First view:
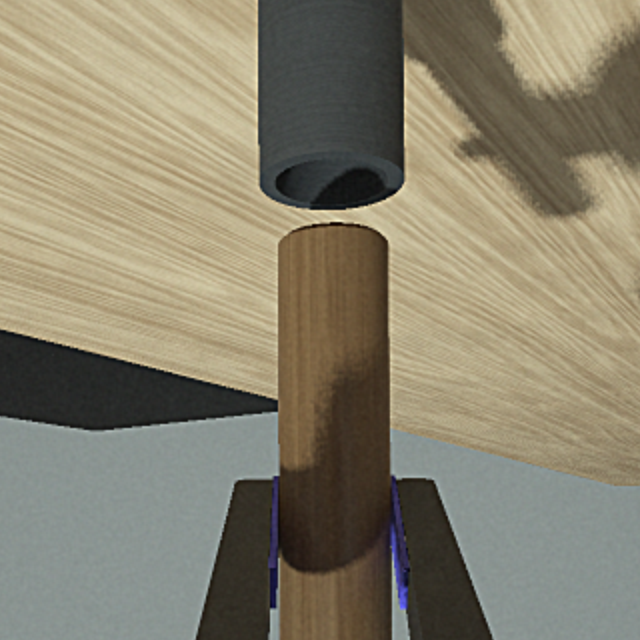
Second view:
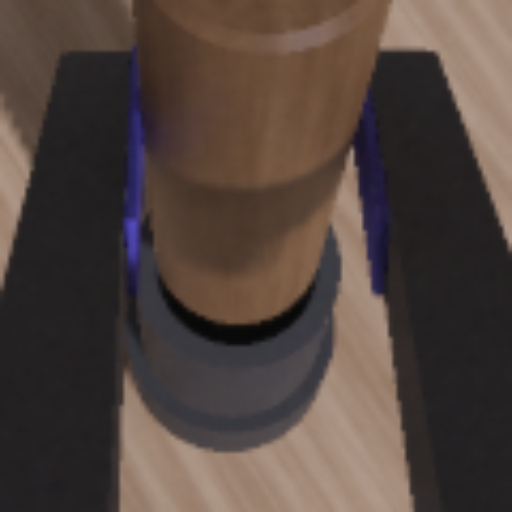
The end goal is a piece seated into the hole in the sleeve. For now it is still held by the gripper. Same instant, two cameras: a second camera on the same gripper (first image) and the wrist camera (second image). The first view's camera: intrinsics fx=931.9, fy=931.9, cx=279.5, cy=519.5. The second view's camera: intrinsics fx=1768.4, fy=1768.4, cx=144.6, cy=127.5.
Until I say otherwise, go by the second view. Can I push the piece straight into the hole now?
Yes. It's lined up and straight, so slide it straight in.
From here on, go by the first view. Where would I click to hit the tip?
(332,240)
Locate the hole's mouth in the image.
(331,183)
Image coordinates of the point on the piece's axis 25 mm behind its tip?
(333,394)
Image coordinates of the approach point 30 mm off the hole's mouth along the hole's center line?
(332,368)
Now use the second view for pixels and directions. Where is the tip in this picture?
(236,244)
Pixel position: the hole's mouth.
(236,265)
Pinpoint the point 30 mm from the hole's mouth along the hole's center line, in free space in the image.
(244,192)
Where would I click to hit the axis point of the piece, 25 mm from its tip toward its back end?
(243,178)
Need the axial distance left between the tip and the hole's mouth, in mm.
9.3
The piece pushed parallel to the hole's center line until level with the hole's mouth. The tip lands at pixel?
(234,264)
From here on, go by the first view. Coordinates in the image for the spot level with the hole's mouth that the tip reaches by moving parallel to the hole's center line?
(332,183)
